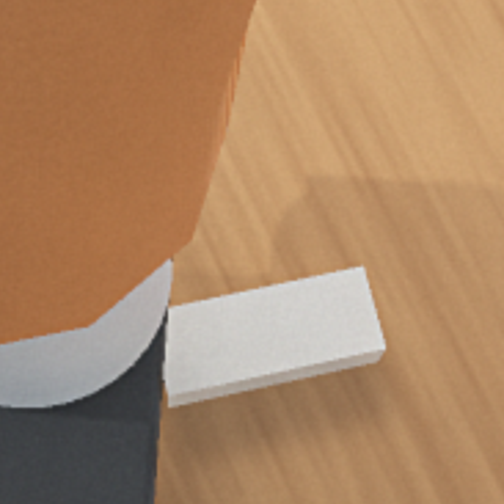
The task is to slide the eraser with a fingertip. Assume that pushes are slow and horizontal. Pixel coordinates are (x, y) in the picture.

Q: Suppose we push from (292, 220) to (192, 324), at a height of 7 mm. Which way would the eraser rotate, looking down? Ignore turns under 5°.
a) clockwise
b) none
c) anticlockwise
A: c
